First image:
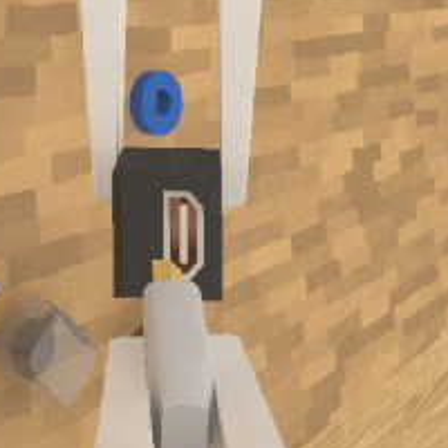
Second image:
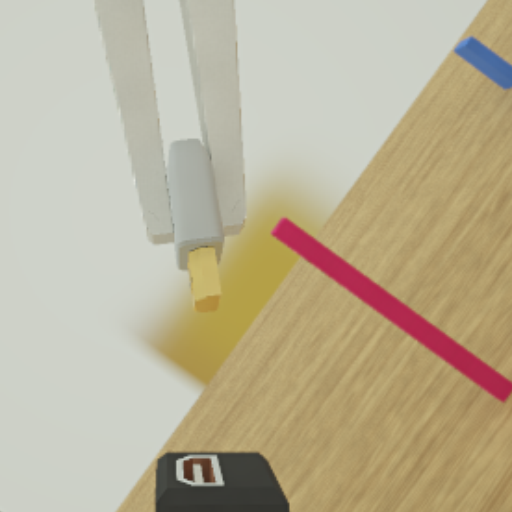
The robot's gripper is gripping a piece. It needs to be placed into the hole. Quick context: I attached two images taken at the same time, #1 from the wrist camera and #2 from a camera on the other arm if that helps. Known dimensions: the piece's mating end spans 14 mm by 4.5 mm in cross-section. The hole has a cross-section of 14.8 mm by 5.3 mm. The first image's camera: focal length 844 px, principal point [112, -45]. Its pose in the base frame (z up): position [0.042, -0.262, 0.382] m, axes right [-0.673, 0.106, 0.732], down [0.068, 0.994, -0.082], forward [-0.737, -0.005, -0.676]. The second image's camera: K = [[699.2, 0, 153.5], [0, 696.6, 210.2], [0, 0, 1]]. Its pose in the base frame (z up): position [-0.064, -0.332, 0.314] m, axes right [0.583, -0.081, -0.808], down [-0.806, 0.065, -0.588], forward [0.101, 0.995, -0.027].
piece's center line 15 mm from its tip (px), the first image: [174, 365]
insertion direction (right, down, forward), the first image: [0.11, -0.01, 0.99]
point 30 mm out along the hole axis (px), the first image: [179, 299]
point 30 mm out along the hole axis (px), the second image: [195, 298]
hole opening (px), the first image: [183, 235]
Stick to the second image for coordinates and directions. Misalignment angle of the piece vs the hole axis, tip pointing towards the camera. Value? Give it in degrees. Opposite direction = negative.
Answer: 15
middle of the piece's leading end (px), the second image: [207, 305]
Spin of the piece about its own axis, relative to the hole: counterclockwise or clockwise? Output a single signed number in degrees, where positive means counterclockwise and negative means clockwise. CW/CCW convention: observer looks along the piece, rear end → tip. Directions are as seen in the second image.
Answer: 0
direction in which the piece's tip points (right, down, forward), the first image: [-0.01, -0.26, 0.97]
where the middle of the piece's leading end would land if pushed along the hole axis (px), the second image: [209, 469]
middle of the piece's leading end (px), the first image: [166, 296]
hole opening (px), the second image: [198, 469]
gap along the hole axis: 29 mm
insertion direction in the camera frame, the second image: [0.01, 1.00, -0.06]
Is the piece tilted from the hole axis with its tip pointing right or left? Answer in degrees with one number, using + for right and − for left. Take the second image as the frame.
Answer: 7
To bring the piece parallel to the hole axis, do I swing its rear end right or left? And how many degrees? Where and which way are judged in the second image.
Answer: 7° right
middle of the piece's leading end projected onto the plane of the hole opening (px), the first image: [173, 235]
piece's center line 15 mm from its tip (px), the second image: [195, 225]
